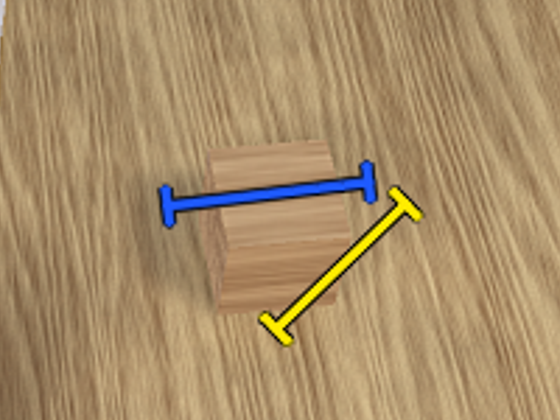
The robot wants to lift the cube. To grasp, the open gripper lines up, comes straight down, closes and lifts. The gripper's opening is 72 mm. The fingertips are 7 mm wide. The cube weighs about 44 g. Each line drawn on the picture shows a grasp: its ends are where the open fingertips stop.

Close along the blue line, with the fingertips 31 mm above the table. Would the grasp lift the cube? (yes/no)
yes
